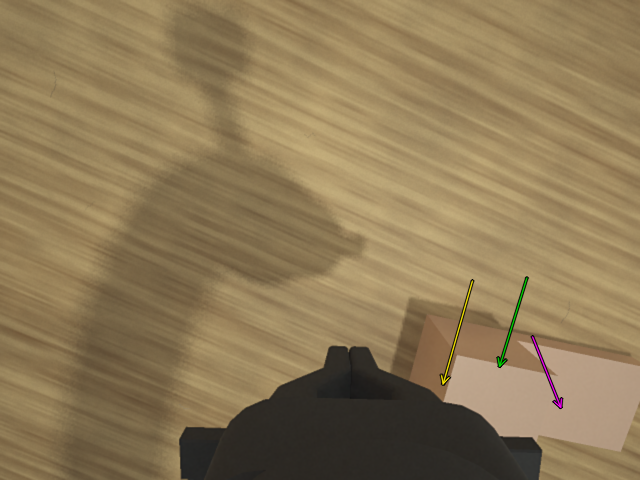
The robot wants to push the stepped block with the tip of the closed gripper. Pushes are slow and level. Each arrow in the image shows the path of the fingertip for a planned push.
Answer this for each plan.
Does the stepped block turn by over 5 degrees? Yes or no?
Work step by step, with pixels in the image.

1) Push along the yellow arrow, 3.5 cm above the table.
Center of mass: (500, 388)
Path: (472, 280) to (443, 383)
Looking along the push, its line passes 3.9 cm right of the center of mass.
Pushing on the right turns it counterclockwise.
Answer: Yes
